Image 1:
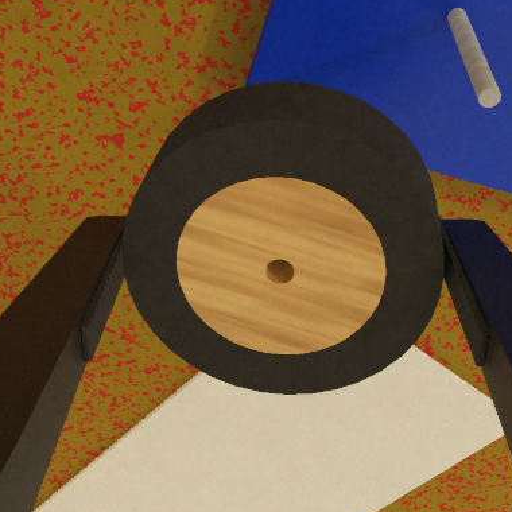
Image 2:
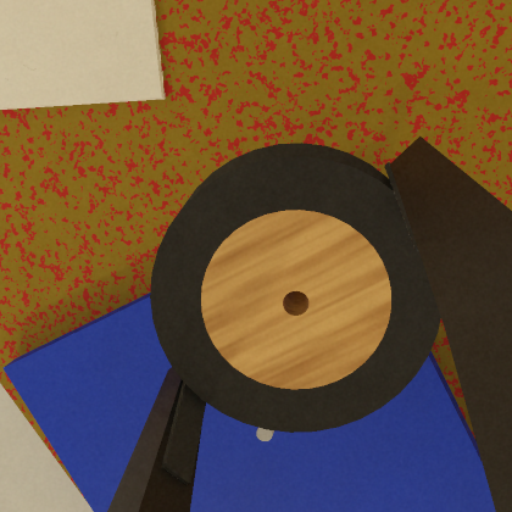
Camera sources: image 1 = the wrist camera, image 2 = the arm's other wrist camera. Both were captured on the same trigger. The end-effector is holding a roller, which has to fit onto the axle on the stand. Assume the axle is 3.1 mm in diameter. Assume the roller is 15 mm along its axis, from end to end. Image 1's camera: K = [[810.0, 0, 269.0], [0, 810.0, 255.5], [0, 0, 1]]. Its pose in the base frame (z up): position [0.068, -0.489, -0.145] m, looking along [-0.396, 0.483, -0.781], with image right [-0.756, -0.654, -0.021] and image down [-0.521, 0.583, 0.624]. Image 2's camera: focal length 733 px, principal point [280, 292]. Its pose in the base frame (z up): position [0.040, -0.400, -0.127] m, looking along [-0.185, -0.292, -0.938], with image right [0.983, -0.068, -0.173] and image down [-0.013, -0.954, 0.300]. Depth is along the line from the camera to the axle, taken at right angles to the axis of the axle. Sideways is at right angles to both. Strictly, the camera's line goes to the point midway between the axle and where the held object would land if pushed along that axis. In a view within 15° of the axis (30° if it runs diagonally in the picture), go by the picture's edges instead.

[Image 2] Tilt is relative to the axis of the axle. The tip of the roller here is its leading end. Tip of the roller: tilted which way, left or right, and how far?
8° to the left
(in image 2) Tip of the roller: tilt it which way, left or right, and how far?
8° to the right
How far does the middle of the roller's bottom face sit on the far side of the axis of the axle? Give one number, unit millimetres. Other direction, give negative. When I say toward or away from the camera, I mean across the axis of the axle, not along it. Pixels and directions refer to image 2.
-33.3
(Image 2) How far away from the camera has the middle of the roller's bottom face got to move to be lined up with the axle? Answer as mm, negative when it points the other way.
+33.3
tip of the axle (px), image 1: [489, 97]
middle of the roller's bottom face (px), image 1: [289, 218]
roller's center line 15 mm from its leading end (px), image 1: [279, 271]
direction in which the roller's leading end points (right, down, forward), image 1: [0.11, -0.52, 0.85]
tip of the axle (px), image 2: [264, 434]
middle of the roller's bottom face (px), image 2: [296, 273]
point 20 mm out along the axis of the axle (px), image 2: [240, 492]
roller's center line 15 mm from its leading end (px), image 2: [295, 303]
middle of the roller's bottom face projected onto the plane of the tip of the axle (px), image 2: [299, 268]
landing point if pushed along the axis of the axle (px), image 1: [289, 205]
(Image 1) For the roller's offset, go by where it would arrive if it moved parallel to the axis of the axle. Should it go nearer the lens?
Yes
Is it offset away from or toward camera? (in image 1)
Away
